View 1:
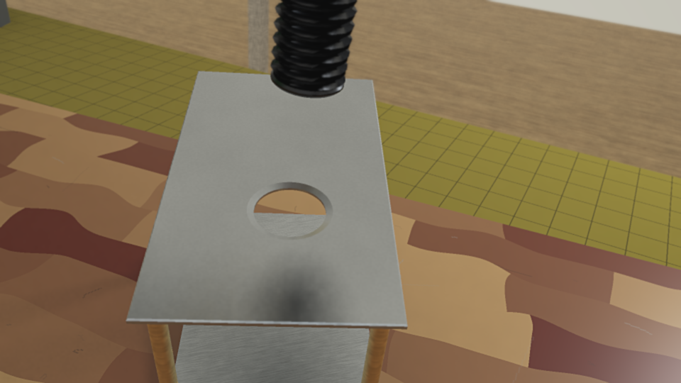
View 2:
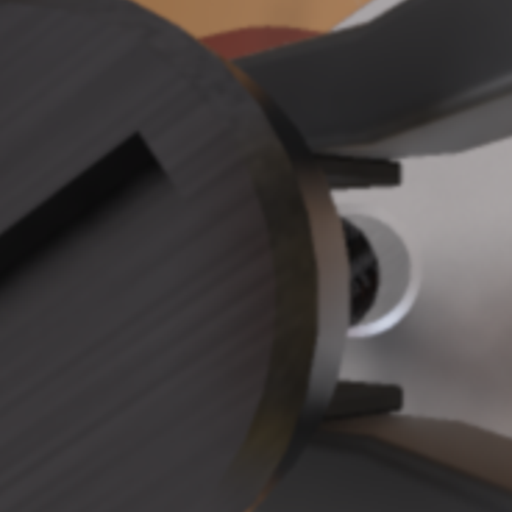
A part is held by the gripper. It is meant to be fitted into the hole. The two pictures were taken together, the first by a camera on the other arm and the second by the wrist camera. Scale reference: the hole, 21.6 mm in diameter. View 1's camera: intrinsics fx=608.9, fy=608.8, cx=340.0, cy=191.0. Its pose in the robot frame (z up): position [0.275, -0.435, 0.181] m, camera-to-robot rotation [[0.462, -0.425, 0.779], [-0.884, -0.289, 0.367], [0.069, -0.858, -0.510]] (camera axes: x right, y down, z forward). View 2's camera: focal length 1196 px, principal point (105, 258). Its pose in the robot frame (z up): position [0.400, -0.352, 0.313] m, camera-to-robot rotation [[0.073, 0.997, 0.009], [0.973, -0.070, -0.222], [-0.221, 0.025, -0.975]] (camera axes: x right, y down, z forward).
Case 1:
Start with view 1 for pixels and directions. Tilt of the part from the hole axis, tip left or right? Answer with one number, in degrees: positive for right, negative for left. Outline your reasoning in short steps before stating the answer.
Tip at (307, 82)
20 mm back along its center line: (316, 6)
If it were straight, that would be at (310, 8)
The difference has a component of 6.1 px right
At about 4.19 px/mm, that's 6.1 / 4.19 = 1.5 mm
Its rear end leans asin(1.5 / 20) = 4° that way, so its tip points left
Answer: -4
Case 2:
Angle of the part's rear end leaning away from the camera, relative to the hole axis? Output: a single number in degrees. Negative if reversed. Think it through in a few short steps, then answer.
If it were straight, the part would be seen about 60° from end-on
It's seen about 65° from end-on
Its rear end leans 65 - 60 = 5° away from the camera, so its tip points toward the camera
Answer: 5
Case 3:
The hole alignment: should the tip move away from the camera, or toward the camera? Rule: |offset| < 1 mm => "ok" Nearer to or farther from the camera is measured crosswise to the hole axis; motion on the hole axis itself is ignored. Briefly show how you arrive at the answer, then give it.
Tip at (307, 82), hole at (290, 209)
Gap along the axis ≈ 41.1 mm
Pushed straight in, it lands at (301, 200)
Its miss has a component of 9.0 px away from the camera
Scale that way ≈ 2.22 px/mm
Offset = 9.0 / 2.22 = 4.1 mm
Answer: toward
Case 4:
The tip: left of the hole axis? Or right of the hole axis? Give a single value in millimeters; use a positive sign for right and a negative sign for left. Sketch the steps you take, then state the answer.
Tip at (307, 82), hole at (290, 209)
Gap along the axis ≈ 41.1 mm
Pushed straight in, it lands at (301, 200)
Its miss has a component of 11.3 px right
Scale that way ≈ 3.34 px/mm
Offset = 11.3 / 3.34 = 3.4 mm
Answer: 3.4
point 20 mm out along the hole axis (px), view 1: (291, 155)
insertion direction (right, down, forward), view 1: [-0.08, 0.76, 0.65]
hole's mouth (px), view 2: (352, 269)
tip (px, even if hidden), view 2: (317, 275)
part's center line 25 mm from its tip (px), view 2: (289, 277)
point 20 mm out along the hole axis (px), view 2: (338, 257)
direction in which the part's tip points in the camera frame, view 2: [0.32, 0.00, 0.95]
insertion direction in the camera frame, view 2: [0.31, 0.11, 0.94]
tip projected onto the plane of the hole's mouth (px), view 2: (348, 297)
